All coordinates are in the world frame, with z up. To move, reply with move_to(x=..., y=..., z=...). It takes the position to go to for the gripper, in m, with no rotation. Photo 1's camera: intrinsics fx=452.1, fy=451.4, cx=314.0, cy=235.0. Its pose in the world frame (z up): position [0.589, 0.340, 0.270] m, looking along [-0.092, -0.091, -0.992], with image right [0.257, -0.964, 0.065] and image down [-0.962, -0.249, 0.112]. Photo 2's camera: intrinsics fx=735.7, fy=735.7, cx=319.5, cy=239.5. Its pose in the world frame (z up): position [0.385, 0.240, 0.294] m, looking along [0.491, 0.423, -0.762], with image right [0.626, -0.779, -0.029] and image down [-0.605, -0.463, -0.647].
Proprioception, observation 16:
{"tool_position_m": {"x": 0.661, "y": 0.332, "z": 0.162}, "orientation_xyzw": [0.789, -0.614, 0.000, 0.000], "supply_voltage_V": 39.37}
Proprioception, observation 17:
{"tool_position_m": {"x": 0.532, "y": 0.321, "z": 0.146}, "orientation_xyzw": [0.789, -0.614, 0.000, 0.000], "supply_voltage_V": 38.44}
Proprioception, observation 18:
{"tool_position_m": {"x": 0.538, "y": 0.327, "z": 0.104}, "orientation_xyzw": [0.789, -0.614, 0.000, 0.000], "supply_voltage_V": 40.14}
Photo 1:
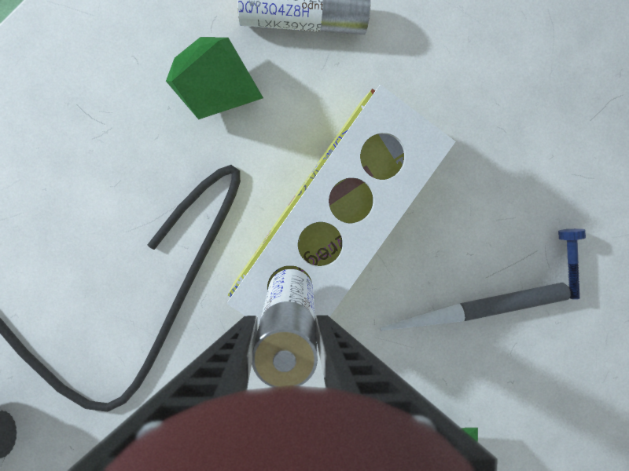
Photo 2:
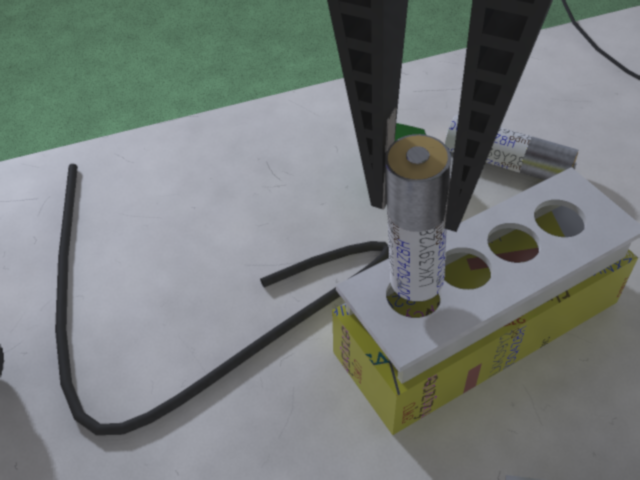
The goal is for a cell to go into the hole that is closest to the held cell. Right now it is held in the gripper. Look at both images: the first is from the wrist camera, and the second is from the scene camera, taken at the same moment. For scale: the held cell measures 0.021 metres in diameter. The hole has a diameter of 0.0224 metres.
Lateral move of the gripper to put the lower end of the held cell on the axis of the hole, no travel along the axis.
move_to(x=0.537, y=0.327, z=0.104)
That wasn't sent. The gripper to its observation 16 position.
move_to(x=0.661, y=0.332, z=0.162)
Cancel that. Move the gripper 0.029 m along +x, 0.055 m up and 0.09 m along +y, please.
move_to(x=0.567, y=0.417, z=0.159)
